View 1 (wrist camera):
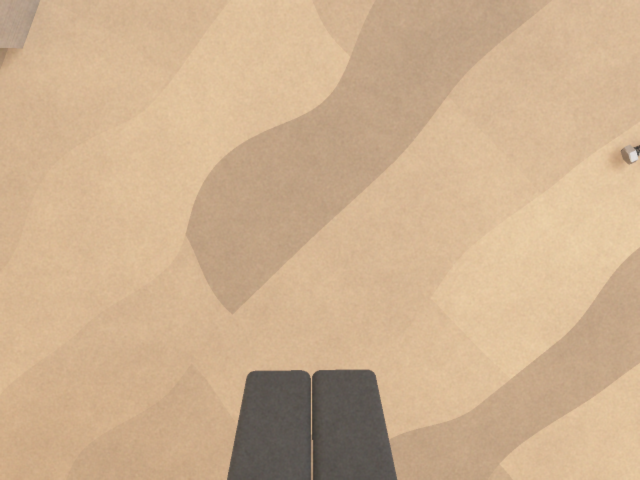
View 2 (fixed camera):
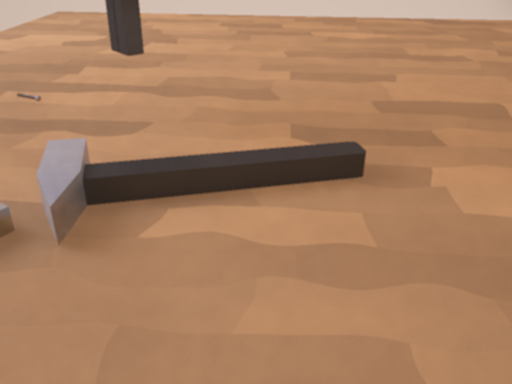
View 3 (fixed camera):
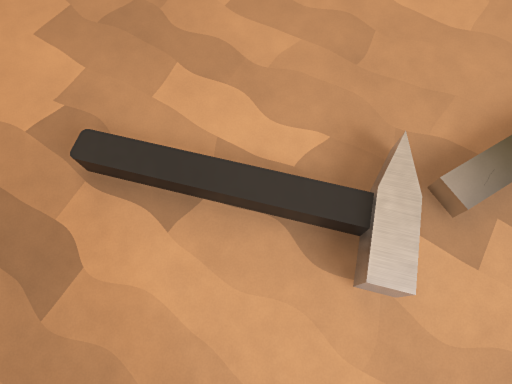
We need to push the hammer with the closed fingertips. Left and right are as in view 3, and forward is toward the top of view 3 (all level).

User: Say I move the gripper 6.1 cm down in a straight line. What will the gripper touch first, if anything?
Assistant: The table
